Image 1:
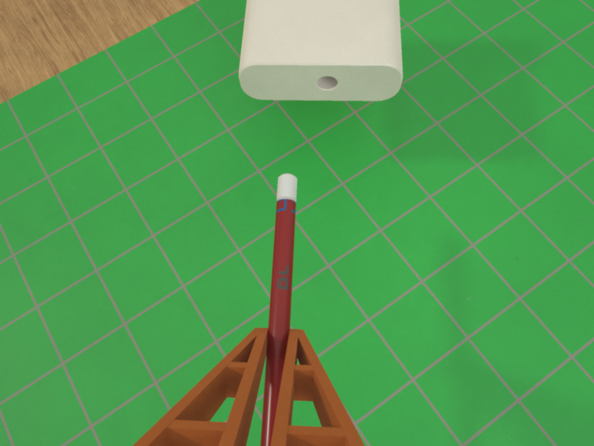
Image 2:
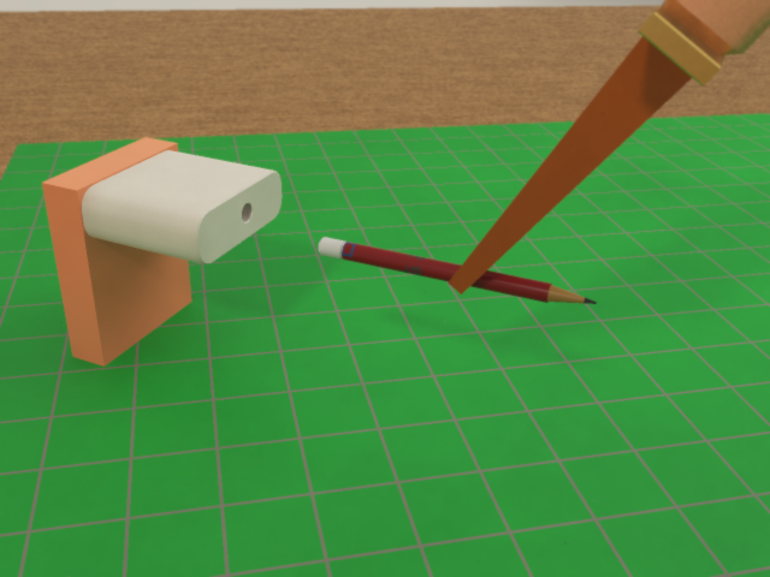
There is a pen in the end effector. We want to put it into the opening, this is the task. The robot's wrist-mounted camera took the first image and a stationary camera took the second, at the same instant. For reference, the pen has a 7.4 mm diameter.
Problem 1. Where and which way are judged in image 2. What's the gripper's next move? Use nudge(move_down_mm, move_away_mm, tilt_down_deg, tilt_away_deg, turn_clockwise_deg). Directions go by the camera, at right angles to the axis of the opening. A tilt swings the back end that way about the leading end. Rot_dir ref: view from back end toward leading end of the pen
nudge(-6.8, 12.5, 1, 0, 0)
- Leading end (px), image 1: (287, 176)
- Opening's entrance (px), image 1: (327, 83)
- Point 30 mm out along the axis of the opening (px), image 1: (325, 146)
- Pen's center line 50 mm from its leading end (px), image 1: (280, 306)
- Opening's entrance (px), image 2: (247, 212)
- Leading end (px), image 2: (321, 245)
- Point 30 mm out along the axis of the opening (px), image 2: (308, 225)
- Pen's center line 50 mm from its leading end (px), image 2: (437, 269)
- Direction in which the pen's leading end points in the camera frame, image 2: [-0.92, -0.20, 0.35]
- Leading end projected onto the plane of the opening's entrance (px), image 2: (229, 224)
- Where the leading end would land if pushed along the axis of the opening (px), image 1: (293, 83)
